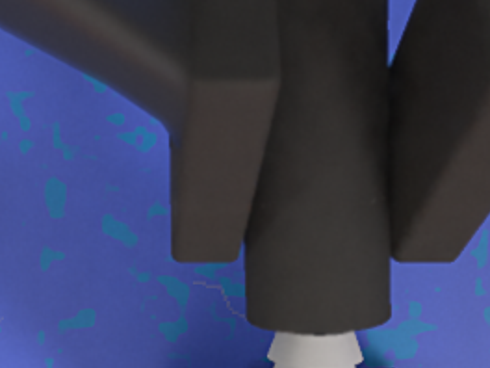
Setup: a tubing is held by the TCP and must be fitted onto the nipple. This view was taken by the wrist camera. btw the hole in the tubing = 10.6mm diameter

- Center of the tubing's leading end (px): (317, 319)
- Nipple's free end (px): (315, 328)
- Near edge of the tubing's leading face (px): (317, 334)
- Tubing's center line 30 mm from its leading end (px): (311, 25)
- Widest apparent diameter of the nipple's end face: 75 px
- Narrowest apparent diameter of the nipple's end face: 15 px
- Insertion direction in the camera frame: [0.01, 0.98, 0.17]
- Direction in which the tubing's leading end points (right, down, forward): [0.06, 0.98, 0.17]
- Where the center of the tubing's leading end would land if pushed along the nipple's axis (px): (317, 331)
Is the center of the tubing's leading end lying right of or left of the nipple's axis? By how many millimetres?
Right, 0.2 mm
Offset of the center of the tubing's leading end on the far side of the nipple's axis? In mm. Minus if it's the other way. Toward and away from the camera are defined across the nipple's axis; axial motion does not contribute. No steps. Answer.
-1.9
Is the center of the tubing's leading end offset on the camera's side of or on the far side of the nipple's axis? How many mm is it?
Camera's side, 1.9 mm
